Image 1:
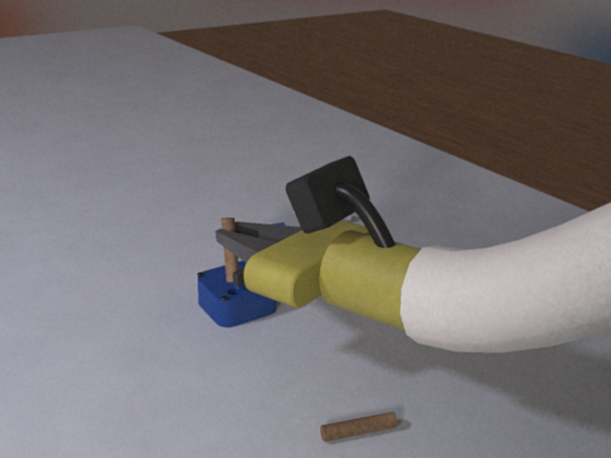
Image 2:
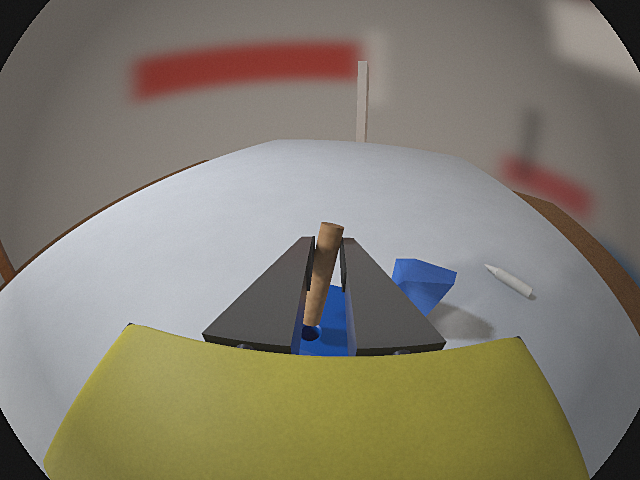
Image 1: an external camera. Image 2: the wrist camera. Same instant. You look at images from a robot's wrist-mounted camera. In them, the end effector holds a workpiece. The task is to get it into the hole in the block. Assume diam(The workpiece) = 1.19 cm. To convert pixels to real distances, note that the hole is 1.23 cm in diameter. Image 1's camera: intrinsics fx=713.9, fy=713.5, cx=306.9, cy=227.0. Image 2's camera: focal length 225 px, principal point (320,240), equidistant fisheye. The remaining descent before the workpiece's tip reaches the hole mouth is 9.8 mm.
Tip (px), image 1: (233,280)
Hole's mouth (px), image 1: (234,290)
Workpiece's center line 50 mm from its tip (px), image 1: (228,225)
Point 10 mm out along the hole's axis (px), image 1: (234,281)
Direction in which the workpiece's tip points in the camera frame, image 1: [0.07, 0.99, 0.11]
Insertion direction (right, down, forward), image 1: [-0.04, 0.89, 0.45]
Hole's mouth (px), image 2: (310,331)
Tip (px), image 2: (309,320)
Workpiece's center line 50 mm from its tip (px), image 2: (329,238)
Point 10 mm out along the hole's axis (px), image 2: (309,322)
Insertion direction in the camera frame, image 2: [0.00, 0.85, 0.52]
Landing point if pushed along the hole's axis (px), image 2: (310,329)
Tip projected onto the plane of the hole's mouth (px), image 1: (233,289)

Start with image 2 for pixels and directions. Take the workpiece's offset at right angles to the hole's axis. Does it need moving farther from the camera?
No.

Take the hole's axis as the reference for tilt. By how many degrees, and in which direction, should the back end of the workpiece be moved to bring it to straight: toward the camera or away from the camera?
17.0°, toward the camera

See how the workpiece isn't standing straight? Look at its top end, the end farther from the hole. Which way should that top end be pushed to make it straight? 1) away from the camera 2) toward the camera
2

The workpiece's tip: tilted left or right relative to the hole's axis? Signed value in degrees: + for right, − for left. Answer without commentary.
-13.4

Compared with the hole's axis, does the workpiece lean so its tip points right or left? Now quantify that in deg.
Left, 13.4°
